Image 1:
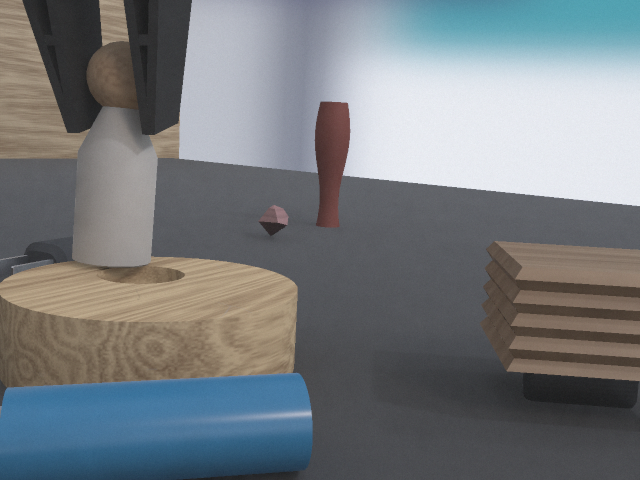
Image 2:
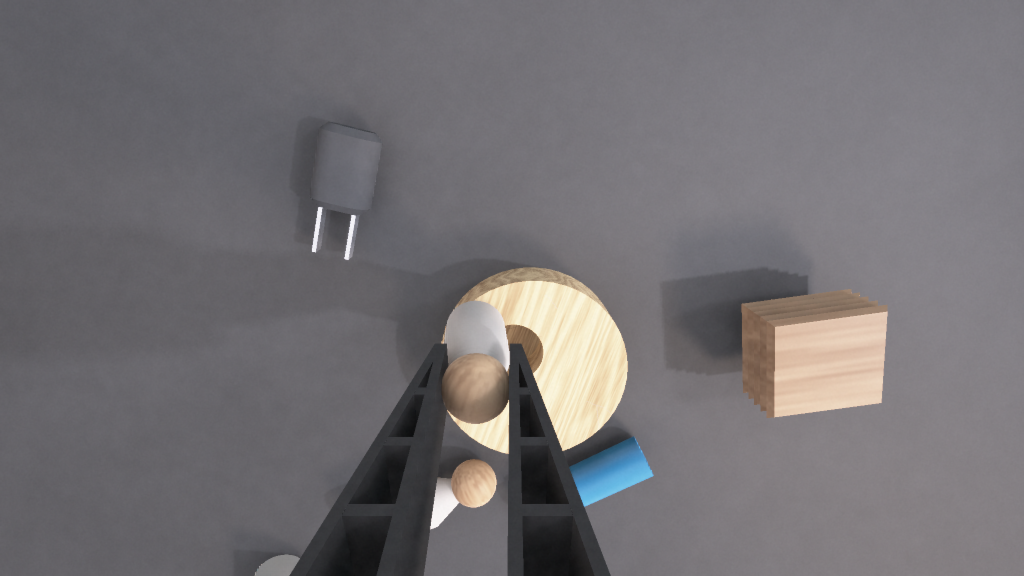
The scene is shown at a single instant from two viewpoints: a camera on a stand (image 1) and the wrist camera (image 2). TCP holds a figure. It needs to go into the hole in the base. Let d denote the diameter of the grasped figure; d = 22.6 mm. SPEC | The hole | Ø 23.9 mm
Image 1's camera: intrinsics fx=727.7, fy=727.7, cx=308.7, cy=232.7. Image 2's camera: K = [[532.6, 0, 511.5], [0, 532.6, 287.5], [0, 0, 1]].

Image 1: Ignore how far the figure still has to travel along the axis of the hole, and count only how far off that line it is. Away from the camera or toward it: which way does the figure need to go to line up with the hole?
toward

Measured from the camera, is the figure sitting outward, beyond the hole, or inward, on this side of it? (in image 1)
Outward

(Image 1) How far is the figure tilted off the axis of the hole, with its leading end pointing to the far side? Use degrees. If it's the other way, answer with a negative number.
-0.6

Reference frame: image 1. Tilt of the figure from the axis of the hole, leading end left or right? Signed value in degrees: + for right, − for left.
-2.8

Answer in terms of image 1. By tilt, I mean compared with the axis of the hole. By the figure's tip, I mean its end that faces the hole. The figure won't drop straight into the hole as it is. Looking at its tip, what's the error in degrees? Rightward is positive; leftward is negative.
-2.8°

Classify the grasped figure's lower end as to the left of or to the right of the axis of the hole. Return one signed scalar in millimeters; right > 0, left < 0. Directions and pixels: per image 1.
-8.3

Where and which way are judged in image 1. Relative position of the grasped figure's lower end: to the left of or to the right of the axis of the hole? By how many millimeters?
left, 8.3 mm

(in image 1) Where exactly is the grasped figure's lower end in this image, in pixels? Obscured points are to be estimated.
(111, 260)

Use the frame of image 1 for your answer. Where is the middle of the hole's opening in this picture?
(141, 274)

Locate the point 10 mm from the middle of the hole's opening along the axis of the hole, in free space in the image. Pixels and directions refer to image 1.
(141, 239)

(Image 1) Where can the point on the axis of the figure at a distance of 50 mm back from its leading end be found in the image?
(122, 90)

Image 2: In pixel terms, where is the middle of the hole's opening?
(513, 353)

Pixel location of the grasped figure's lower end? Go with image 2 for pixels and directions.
(475, 328)

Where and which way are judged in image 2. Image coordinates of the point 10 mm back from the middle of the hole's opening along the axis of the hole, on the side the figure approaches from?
(514, 363)

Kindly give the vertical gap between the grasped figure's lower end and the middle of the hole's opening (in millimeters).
0.7 mm

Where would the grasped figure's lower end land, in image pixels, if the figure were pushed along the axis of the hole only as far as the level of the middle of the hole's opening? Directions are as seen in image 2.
(475, 327)

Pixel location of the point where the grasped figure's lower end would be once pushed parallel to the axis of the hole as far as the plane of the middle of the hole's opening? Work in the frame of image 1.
(111, 263)
